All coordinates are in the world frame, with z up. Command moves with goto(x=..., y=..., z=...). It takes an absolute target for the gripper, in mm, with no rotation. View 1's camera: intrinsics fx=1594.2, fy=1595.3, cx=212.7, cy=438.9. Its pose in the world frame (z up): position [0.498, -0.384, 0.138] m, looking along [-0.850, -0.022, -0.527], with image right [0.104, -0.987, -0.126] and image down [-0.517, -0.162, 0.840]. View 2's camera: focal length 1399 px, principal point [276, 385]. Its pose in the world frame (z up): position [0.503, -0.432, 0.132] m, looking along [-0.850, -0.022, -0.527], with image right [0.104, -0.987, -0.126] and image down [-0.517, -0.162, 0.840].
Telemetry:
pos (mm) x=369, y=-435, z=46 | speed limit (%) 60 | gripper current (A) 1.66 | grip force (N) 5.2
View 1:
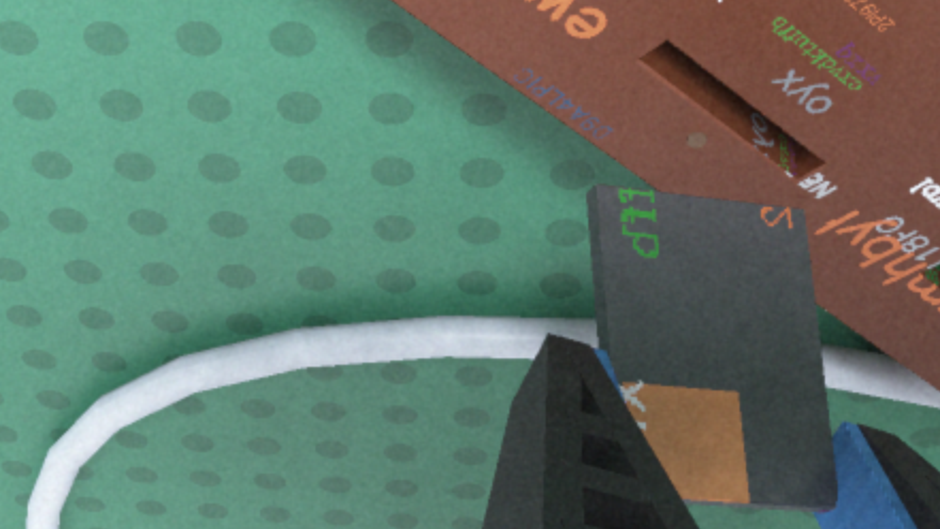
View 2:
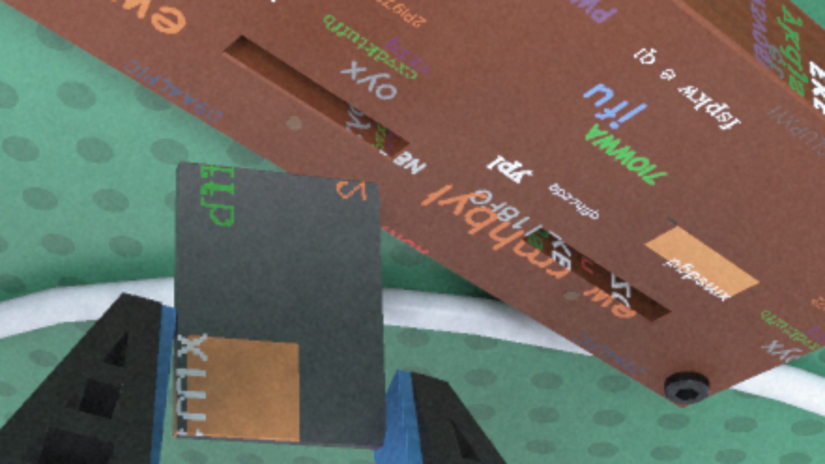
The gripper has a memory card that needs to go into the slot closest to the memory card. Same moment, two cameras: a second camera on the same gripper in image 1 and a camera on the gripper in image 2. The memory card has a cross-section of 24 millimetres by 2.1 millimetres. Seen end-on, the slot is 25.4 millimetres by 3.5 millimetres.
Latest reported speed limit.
60%
